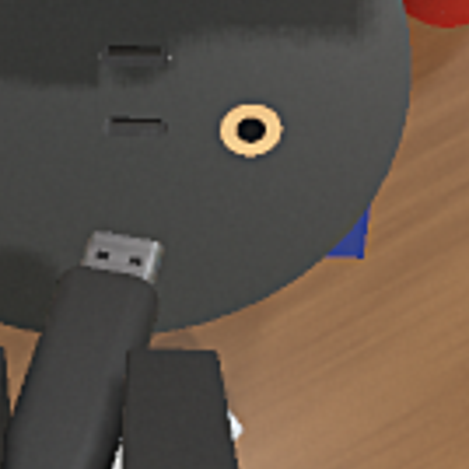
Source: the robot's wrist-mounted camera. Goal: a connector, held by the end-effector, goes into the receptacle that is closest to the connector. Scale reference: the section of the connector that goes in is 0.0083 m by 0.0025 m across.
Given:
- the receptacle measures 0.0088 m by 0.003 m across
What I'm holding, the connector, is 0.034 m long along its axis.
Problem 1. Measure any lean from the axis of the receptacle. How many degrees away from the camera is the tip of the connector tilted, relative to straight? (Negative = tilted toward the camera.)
-13°

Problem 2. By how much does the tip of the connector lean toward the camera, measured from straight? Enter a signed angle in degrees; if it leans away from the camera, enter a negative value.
13°

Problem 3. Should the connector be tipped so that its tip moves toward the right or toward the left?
Its tip should move toward the left.

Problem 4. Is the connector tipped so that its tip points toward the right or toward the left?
Its tip points toward the right.

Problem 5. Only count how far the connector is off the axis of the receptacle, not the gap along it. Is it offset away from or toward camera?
Away

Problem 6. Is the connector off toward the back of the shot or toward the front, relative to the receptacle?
Toward the back
